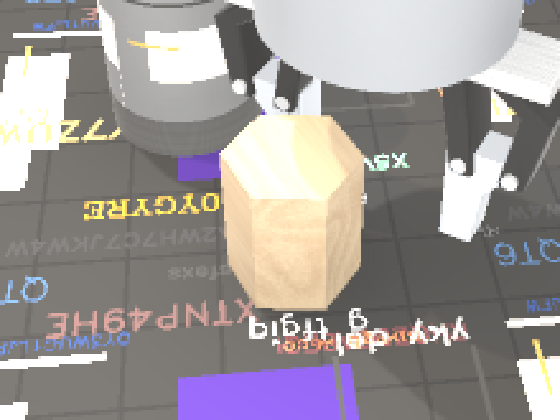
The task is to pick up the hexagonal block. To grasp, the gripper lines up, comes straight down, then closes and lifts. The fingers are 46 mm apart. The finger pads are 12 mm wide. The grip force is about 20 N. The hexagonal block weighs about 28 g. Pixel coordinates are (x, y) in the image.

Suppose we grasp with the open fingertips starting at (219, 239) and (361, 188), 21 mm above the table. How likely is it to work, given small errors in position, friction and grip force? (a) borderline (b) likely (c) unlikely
b
